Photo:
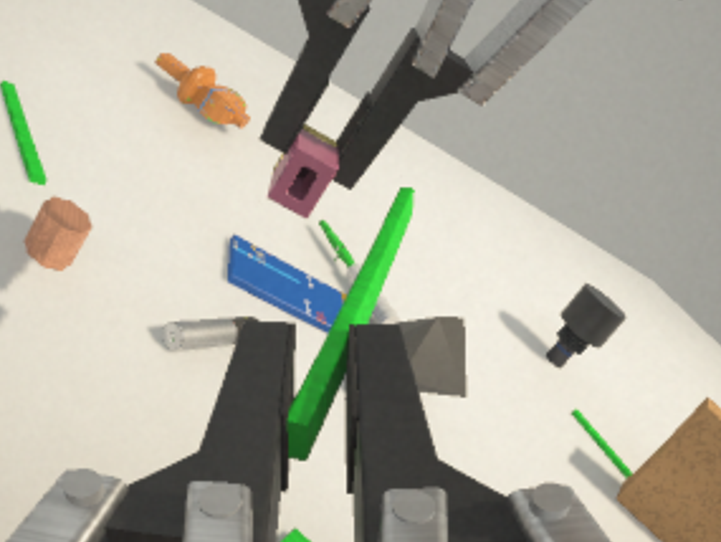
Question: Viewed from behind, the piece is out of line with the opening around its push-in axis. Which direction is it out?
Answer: Counterclockwise

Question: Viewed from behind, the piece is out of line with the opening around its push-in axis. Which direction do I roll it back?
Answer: Clockwise

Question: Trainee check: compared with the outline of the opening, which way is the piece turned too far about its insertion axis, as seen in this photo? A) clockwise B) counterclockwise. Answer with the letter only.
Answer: B

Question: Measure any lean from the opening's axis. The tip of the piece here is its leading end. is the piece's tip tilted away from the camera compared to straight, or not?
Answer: no

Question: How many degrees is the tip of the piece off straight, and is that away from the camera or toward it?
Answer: 2°, toward the camera

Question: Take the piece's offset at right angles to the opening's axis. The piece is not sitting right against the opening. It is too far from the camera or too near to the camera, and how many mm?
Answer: Too far from the camera, by 5 mm.

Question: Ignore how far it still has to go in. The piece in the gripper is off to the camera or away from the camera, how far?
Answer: Away from the camera, 5 mm.

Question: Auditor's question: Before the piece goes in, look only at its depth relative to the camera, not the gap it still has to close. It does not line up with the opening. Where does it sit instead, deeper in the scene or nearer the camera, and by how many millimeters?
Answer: Deeper in the scene, 5 mm

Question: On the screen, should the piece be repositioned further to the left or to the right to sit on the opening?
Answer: It should be repositioned further to the left.

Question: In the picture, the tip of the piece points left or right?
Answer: right

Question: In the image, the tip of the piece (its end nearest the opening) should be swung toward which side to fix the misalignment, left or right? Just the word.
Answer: left
